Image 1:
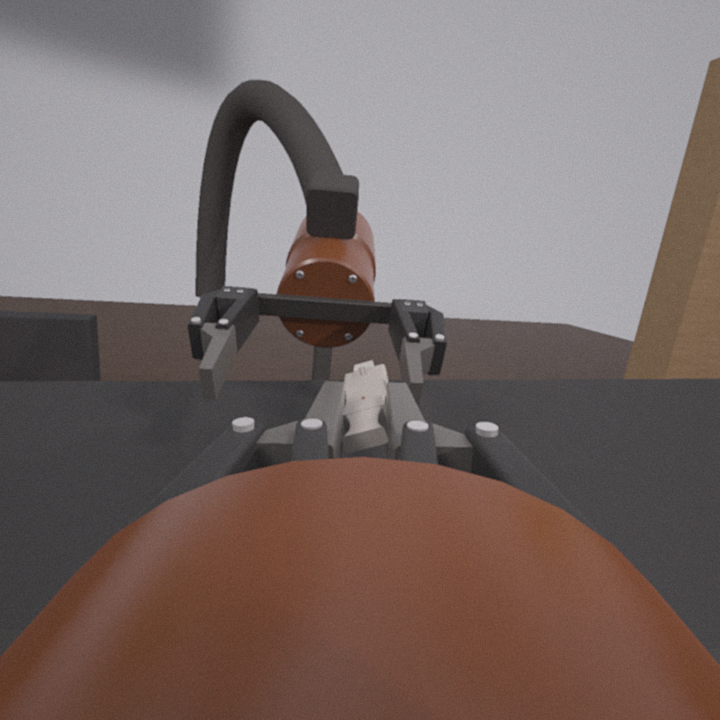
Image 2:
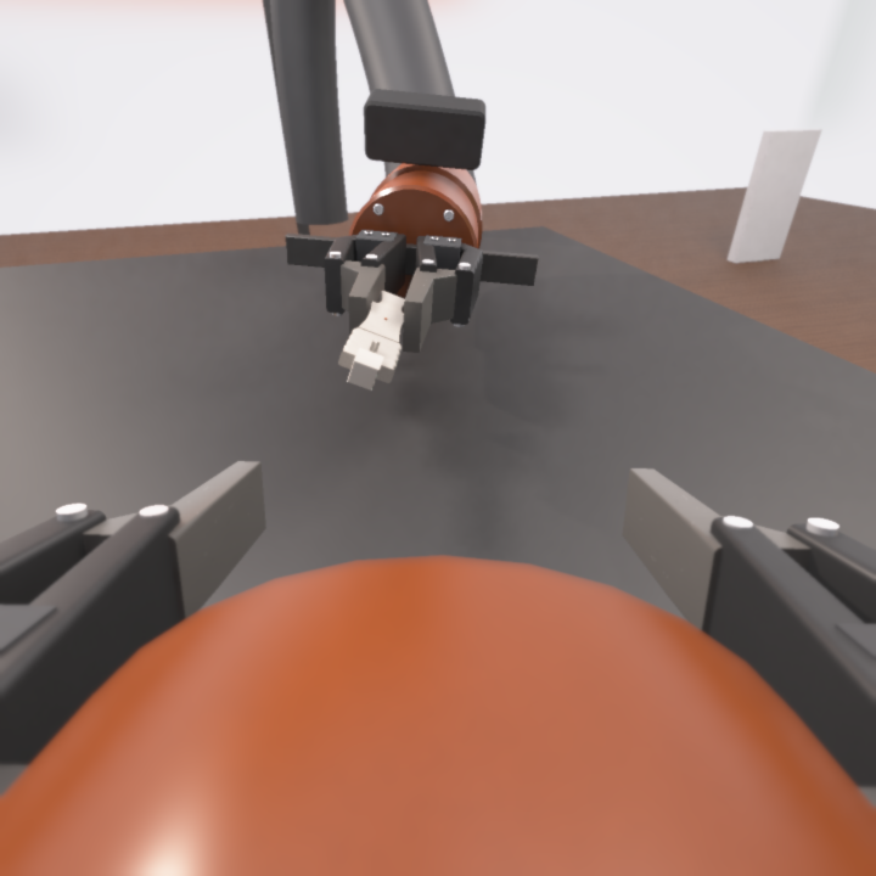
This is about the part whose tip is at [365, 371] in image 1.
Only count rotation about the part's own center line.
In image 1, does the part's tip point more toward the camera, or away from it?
Away

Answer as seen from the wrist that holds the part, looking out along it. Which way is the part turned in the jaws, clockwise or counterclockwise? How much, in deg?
17° counterclockwise

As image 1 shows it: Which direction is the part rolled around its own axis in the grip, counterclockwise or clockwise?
Counterclockwise

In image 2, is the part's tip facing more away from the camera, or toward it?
Toward

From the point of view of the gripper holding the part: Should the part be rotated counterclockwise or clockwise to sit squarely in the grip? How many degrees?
17° clockwise
